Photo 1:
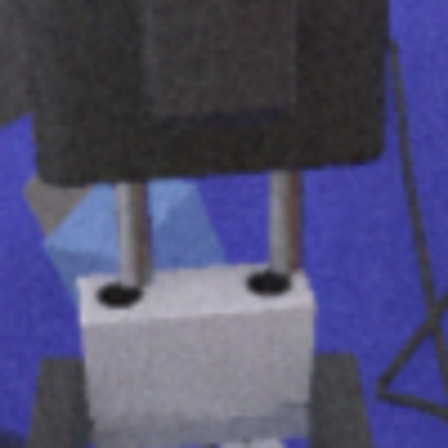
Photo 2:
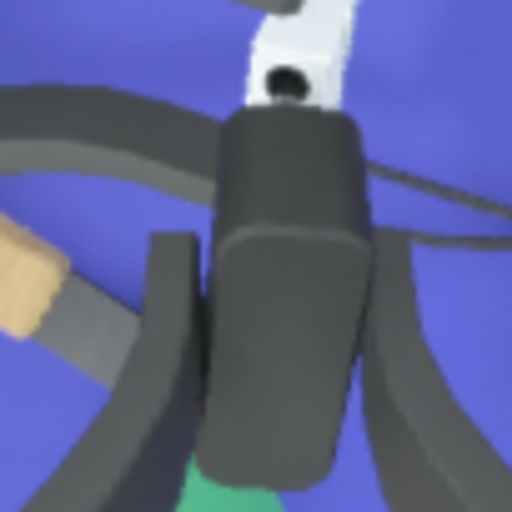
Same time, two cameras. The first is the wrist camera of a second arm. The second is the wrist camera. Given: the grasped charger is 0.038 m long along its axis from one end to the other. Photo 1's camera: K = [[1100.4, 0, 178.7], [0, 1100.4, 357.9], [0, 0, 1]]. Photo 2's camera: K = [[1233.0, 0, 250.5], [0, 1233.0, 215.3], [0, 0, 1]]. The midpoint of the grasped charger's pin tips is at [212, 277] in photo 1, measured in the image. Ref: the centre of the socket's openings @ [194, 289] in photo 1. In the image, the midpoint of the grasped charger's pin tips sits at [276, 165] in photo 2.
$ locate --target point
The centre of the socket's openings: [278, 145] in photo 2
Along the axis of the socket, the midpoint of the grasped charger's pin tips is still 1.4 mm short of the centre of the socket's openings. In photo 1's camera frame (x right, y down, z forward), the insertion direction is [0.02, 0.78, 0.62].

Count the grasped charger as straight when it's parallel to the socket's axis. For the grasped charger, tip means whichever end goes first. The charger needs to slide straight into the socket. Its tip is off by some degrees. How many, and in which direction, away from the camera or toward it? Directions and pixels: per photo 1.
13 degrees, toward the camera.
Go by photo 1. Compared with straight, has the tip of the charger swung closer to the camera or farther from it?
closer
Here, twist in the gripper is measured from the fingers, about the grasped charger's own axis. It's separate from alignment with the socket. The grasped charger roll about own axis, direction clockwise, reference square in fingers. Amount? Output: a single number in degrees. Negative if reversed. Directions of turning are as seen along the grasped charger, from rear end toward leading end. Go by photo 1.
+7
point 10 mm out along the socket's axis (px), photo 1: [193, 221]
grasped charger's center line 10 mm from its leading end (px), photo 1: [209, 201]
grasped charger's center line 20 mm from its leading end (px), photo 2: [277, 265]
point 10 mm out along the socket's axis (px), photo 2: [260, 188]
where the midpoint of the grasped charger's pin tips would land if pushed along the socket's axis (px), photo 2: [278, 160]
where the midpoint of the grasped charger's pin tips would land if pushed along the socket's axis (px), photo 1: [212, 286]
